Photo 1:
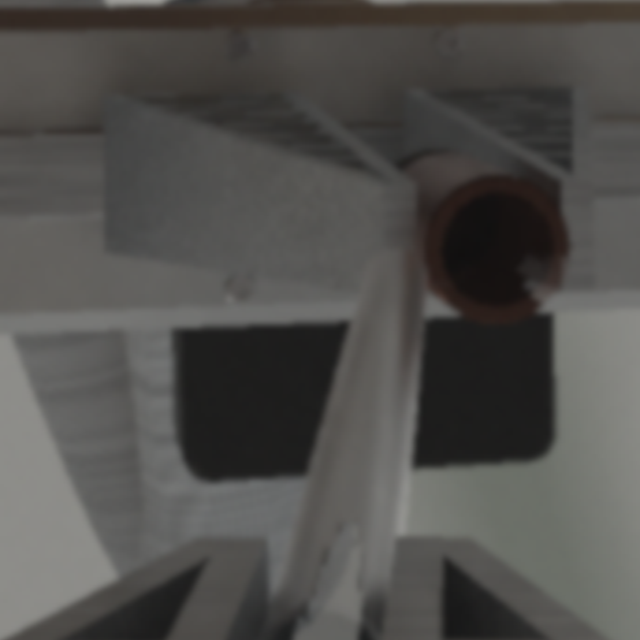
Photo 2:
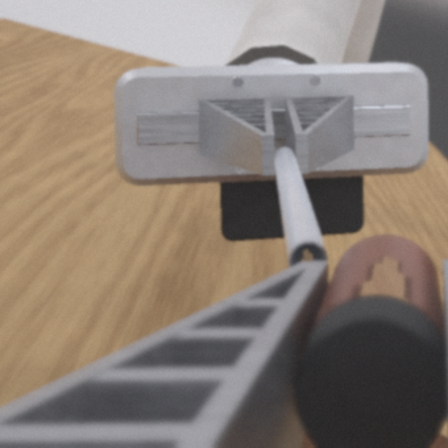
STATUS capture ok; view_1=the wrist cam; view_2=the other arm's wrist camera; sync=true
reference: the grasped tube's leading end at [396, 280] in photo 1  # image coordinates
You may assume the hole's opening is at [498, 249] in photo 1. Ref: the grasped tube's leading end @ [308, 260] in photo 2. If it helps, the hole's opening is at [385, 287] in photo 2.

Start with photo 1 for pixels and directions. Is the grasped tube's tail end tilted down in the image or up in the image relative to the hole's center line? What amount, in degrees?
Down, 0.7°
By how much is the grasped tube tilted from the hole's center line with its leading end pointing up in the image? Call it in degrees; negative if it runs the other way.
+0.7
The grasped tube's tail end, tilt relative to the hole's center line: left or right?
Left
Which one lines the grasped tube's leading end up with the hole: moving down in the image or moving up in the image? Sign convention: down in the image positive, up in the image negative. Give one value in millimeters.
-2
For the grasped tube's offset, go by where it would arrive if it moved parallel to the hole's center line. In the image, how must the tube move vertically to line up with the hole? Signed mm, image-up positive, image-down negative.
+2 mm
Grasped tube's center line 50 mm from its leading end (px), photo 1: [379, 367]
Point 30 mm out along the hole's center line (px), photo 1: [561, 285]
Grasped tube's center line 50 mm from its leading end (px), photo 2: [295, 203]
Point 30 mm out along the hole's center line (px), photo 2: [391, 241]
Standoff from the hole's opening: 12 mm
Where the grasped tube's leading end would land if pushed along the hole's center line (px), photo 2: [298, 279]
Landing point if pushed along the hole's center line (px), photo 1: [378, 266]
